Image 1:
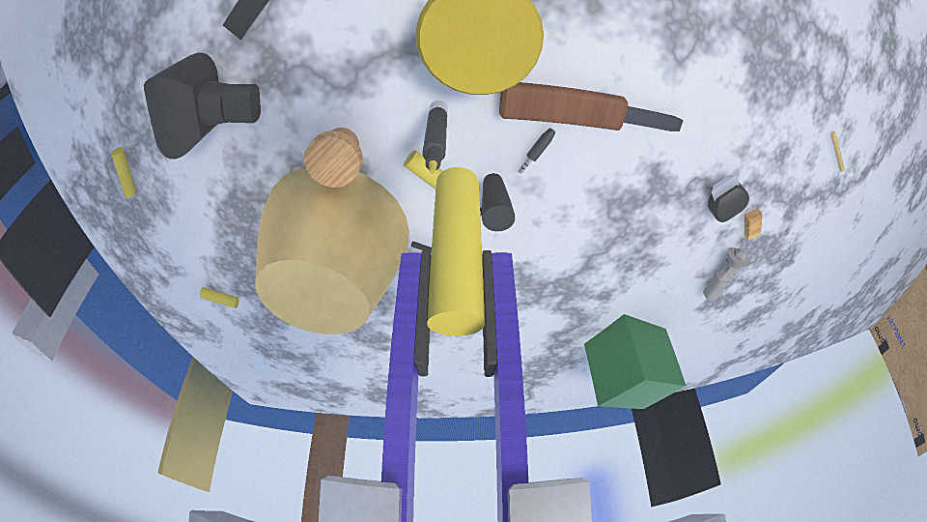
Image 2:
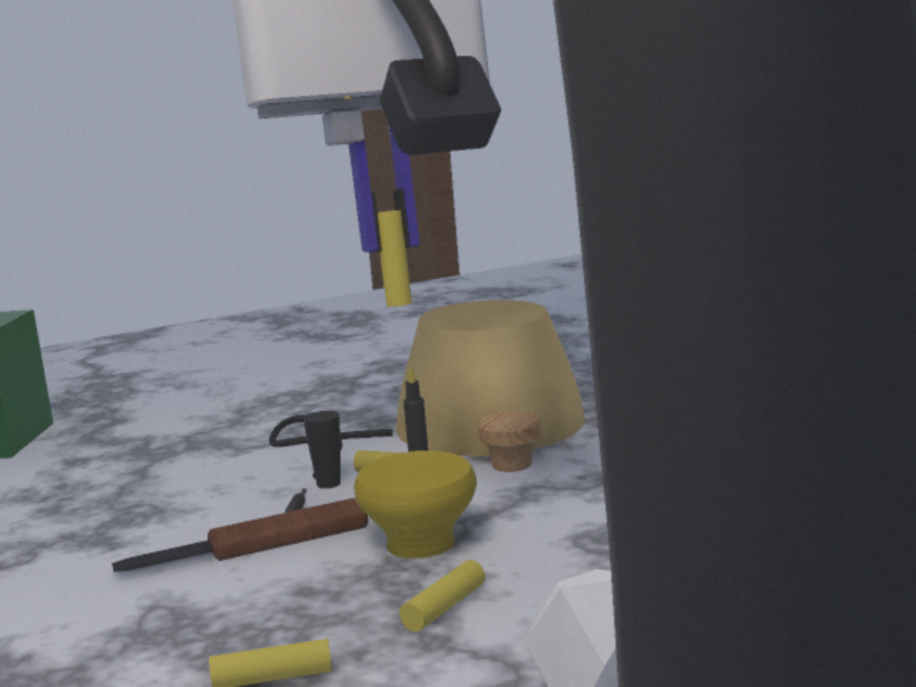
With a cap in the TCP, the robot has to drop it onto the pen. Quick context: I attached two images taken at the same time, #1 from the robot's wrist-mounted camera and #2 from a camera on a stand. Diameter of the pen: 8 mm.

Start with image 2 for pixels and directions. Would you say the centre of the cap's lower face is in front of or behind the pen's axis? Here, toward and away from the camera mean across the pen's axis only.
In front
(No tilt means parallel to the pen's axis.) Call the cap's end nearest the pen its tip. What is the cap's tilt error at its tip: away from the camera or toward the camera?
The tip is off by 7.6° toward the camera.
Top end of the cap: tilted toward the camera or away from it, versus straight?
Away
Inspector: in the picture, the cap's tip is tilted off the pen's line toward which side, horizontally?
Right
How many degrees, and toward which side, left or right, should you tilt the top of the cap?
1.8 degrees, right
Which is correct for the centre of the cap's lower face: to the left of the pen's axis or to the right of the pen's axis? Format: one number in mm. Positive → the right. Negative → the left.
-2.9
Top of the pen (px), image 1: [432, 171]
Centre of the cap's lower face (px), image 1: [457, 182]
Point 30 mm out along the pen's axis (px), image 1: [428, 213]
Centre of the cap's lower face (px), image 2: [399, 305]
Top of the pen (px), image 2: [410, 369]
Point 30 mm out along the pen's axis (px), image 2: [405, 315]
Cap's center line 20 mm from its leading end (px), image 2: [394, 266]
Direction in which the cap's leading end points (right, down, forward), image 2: [0.12, 0.99, 0.12]
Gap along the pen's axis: 41.3 mm
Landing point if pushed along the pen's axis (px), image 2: [406, 382]
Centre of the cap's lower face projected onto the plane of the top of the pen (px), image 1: [456, 127]
